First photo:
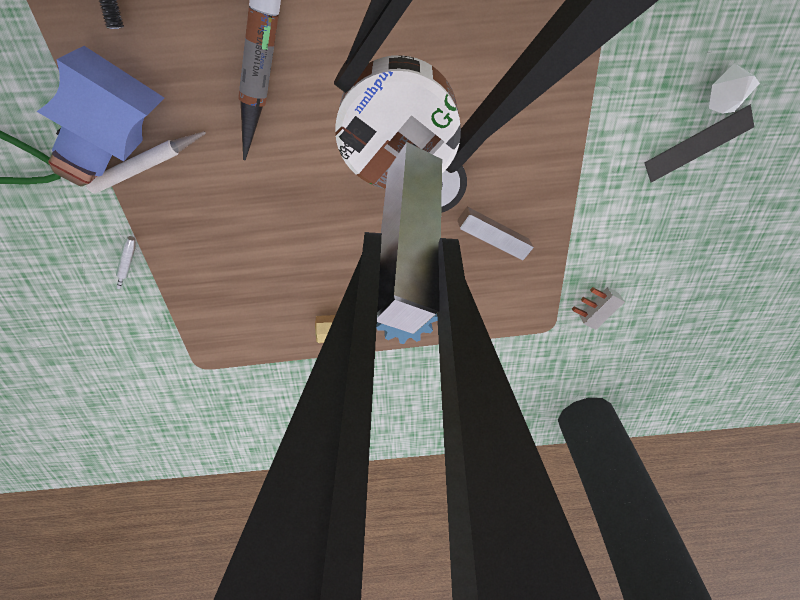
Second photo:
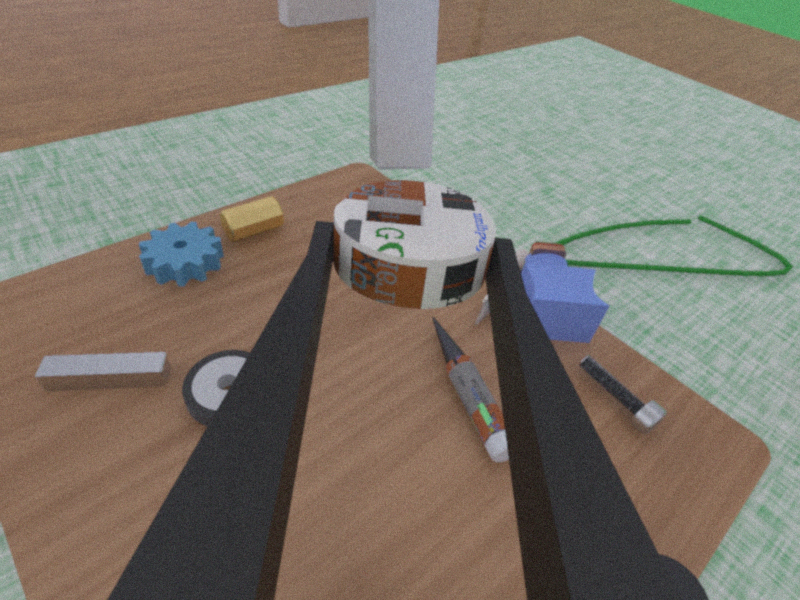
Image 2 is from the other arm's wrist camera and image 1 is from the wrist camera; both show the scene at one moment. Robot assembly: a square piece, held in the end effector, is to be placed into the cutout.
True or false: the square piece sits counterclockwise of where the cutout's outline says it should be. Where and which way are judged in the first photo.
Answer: True.
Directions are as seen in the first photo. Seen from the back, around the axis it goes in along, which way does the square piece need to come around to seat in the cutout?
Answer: Clockwise
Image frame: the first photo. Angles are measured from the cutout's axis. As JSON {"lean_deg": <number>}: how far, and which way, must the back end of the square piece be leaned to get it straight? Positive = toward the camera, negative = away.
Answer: {"lean_deg": 11.0}
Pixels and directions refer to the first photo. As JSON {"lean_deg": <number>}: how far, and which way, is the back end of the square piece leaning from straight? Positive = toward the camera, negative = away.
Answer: {"lean_deg": -11.0}
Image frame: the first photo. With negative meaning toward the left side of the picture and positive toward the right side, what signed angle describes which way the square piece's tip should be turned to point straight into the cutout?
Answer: -3.4°
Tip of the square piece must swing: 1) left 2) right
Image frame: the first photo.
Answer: 1
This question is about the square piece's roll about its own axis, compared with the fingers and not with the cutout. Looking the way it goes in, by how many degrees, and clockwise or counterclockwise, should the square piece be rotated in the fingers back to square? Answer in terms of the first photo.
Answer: It should be rotated 23.2° counterclockwise back to square.
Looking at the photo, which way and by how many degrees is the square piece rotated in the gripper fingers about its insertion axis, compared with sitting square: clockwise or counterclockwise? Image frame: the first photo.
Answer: clockwise, 23.2°
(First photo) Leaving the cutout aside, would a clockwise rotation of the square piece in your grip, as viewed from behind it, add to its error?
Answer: Yes
